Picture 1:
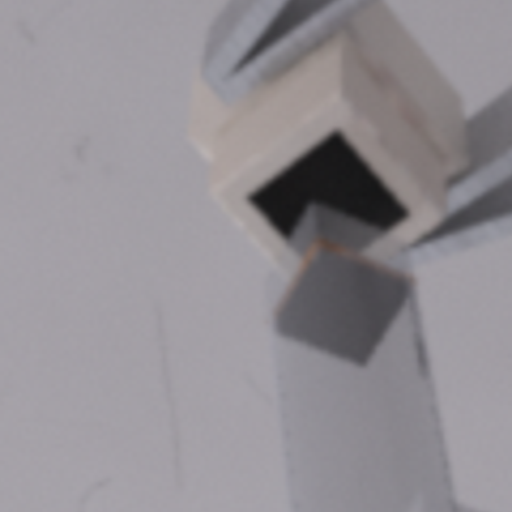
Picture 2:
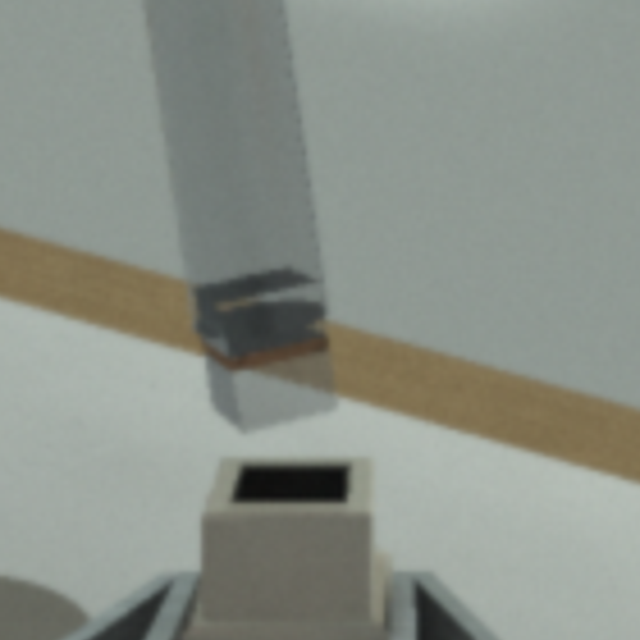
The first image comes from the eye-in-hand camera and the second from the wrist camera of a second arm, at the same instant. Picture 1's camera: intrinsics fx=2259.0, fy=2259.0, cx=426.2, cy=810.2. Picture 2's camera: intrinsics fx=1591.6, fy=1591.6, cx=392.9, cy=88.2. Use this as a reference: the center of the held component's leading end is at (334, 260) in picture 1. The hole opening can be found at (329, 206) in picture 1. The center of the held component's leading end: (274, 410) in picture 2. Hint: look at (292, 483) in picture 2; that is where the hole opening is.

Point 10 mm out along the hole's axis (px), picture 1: (328, 266)
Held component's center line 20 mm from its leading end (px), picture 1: (357, 415)
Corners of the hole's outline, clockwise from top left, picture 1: (244, 197), (337, 126), (412, 214), (321, 281)
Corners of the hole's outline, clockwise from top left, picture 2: (241, 464), (351, 464), (347, 503), (229, 503)
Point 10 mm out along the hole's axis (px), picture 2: (291, 369)
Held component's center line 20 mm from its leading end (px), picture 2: (241, 182)
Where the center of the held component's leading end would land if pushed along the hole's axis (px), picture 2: (275, 480)
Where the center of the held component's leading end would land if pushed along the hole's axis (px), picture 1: (334, 224)

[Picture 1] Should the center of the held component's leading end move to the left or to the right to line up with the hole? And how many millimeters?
0.5 mm left

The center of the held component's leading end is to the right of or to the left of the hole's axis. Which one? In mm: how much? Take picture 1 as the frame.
0.5 mm right

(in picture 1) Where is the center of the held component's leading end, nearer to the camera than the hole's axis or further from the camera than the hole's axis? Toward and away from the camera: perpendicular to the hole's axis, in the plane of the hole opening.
Further

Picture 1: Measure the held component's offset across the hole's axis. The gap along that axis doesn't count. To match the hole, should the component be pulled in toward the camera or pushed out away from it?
Pulled in

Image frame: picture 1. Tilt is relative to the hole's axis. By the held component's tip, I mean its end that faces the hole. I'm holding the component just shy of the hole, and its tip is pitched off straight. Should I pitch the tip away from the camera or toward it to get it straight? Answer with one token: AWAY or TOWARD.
AWAY

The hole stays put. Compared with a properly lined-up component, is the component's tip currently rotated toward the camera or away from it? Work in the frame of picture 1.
The tip is rotated 5.8° toward the camera.

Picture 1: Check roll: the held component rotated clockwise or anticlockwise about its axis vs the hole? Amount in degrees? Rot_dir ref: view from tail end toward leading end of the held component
23.2° anticlockwise

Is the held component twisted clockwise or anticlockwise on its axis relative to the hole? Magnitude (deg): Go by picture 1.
23.2° anticlockwise

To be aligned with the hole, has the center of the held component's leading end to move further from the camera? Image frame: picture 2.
No
